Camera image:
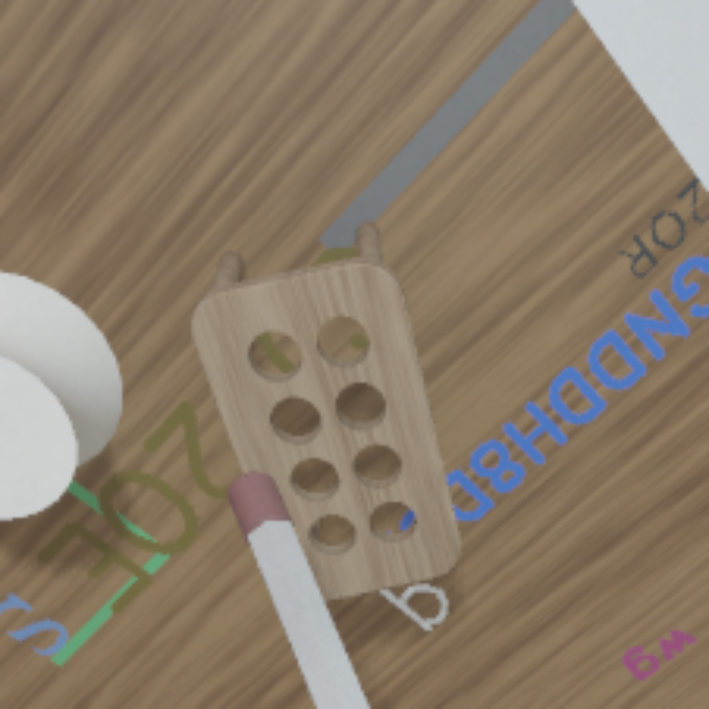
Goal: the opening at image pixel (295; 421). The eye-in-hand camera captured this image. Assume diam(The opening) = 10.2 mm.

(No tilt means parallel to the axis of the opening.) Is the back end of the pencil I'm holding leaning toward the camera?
No.

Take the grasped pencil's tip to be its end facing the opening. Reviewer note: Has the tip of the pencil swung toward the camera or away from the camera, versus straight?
The tip has swung 21° toward the camera.

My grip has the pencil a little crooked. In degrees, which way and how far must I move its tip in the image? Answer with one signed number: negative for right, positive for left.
-22°

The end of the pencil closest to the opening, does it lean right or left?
It leans left.

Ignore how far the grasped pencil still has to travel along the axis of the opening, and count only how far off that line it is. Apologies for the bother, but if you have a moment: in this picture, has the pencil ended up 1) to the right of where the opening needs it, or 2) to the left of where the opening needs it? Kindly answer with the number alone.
2

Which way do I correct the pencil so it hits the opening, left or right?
right

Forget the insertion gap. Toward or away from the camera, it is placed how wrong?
Too much toward the camera
